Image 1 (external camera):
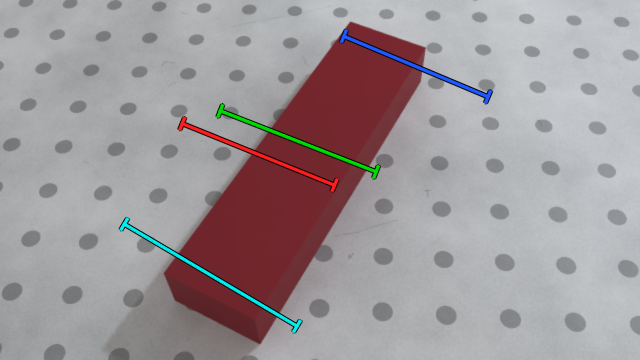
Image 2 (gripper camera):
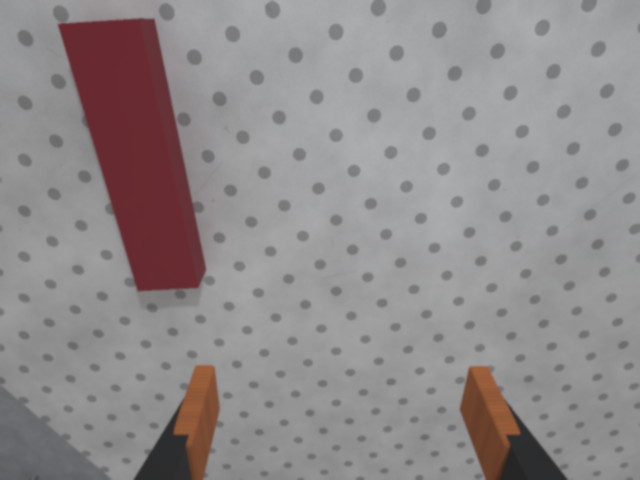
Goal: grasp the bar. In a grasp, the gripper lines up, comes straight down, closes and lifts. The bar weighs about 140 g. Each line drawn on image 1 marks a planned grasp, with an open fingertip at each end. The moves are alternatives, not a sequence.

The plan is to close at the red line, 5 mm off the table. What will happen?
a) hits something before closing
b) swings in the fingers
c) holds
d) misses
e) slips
a

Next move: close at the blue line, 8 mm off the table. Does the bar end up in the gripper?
Yes.

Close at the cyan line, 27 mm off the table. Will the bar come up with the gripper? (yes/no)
no
